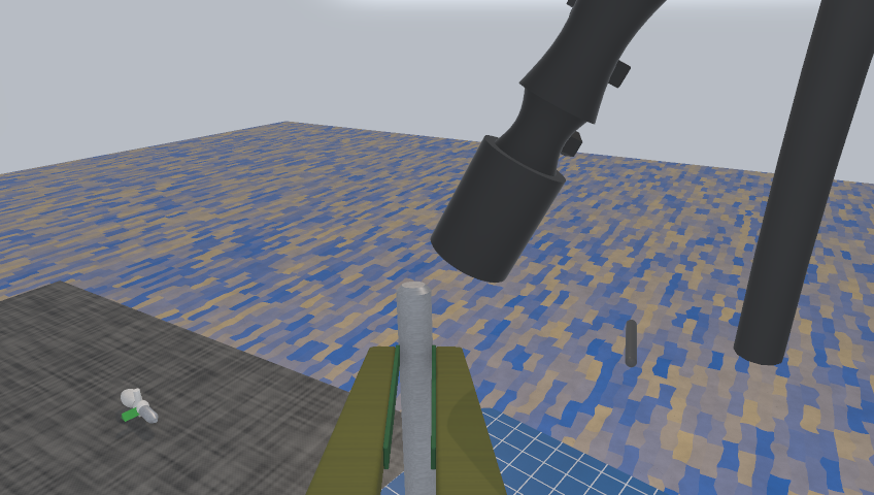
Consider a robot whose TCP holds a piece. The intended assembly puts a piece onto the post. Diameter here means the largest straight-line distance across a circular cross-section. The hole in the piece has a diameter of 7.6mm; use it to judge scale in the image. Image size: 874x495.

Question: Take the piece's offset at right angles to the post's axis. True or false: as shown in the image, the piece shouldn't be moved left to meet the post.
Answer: False

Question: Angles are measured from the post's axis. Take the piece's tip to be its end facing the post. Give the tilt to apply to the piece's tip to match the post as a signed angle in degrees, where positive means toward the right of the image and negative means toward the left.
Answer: +28°

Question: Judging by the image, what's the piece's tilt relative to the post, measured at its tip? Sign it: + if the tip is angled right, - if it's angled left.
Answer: -28°

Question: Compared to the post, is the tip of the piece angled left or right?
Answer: Left.

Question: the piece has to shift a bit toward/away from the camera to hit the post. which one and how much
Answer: away, 2 mm

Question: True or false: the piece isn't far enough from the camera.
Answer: True

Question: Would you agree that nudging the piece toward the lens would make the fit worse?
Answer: Yes

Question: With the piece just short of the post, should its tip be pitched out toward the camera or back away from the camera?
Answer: Out toward the camera

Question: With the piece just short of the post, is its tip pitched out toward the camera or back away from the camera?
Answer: Back away from the camera

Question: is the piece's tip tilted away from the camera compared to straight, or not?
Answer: yes
